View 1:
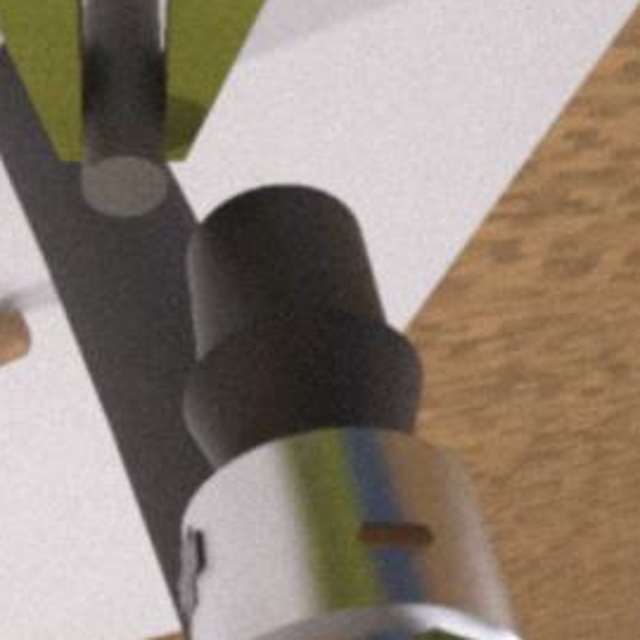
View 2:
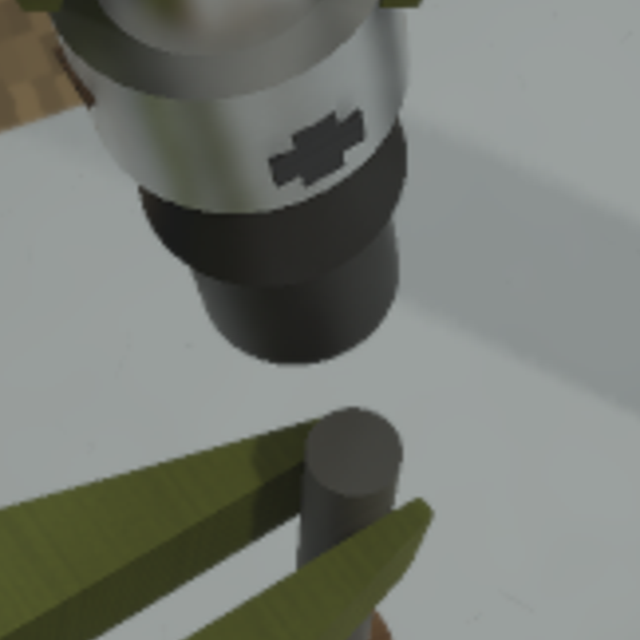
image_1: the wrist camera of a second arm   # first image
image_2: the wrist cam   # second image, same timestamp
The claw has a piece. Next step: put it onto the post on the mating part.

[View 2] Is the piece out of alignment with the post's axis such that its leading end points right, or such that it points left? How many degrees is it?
8 degrees right

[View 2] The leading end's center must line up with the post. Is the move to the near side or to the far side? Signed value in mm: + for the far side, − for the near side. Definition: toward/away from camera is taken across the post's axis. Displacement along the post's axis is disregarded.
-15.7

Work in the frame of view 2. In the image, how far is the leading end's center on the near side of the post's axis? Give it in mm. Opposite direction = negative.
-15.7

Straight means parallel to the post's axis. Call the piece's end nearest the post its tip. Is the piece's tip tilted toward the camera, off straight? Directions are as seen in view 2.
No.

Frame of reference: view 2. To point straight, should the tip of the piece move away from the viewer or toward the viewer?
toward
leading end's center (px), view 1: (274, 252)
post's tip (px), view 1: (124, 187)
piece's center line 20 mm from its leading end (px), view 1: (301, 388)
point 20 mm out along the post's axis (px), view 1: (126, 339)
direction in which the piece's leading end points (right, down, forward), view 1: [-0.04, -0.72, 0.69]
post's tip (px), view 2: (354, 451)
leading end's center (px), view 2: (299, 274)
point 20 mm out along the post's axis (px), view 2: (367, 349)
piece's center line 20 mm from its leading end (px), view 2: (272, 170)
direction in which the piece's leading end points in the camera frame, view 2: [0.15, 0.37, 0.92]
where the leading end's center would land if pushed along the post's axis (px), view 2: (297, 298)
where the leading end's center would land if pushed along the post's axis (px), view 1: (271, 221)

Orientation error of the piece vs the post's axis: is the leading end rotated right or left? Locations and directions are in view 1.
left

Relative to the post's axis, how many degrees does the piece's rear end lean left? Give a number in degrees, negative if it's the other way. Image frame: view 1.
-3

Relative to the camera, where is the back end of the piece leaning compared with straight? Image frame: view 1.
Toward the camera
